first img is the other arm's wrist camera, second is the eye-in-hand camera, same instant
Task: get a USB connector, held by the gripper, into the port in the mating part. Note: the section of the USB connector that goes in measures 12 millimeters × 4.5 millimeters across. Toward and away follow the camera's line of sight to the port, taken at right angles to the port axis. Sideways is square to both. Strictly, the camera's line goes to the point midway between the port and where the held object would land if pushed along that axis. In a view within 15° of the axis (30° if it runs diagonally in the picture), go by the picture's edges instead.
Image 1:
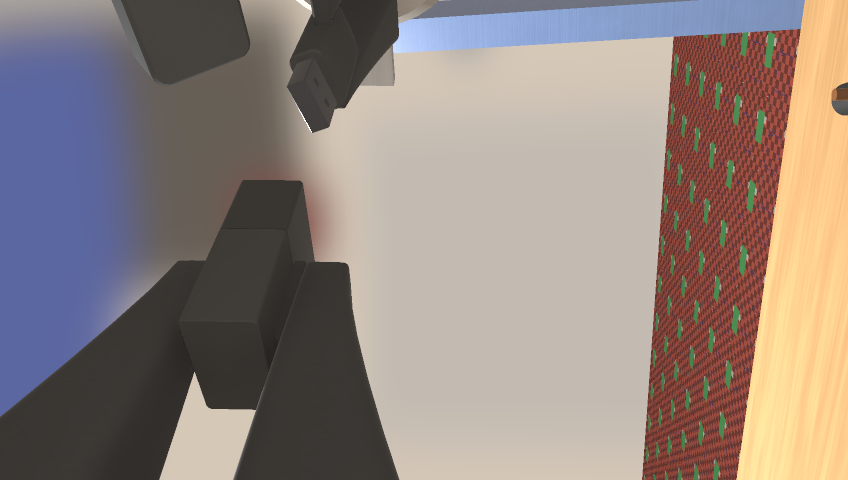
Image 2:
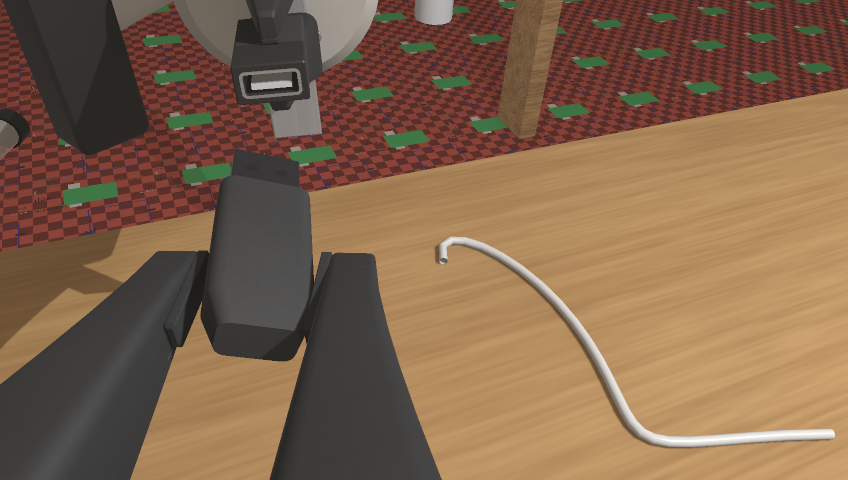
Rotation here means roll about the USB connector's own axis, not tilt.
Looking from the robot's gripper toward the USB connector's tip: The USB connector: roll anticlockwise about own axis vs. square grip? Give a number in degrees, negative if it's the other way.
-20.2

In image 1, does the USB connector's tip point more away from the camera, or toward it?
toward

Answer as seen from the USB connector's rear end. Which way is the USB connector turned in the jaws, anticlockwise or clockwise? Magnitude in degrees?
20.2 degrees clockwise

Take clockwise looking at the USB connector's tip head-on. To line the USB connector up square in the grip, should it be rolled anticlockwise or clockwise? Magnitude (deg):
20.2 degrees clockwise

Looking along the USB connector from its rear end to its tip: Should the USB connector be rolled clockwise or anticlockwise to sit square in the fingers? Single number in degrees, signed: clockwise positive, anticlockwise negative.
-20.2
